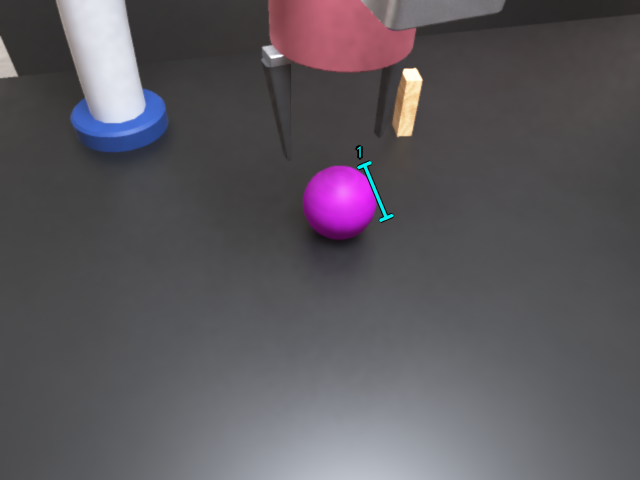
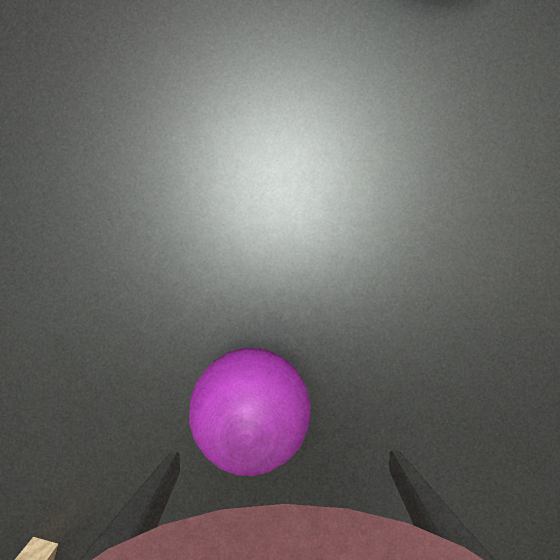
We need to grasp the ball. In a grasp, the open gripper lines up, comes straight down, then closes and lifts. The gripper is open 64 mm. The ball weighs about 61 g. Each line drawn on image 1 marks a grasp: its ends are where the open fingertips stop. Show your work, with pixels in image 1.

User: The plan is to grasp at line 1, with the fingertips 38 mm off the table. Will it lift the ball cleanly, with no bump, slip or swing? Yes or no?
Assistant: Open fingertips: (364, 165) and (386, 217)
Way in: clear.
The fingers overlap it by 6 mm from their tips.
They only catch its edge, so the first finger pushes it aside.
Answer: No
